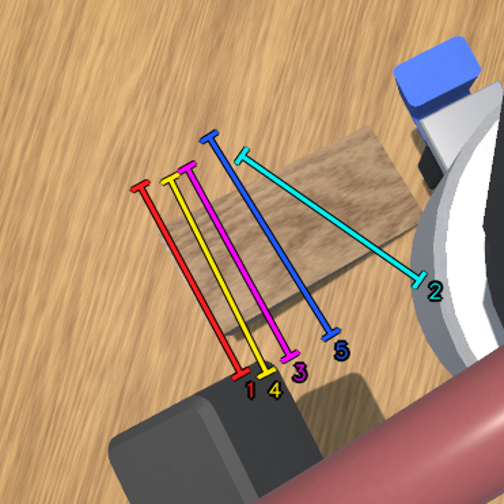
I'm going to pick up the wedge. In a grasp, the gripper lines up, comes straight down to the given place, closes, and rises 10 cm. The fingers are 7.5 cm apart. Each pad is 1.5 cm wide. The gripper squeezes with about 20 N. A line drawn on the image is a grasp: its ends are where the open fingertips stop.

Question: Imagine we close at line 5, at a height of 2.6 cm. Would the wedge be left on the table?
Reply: Yes.
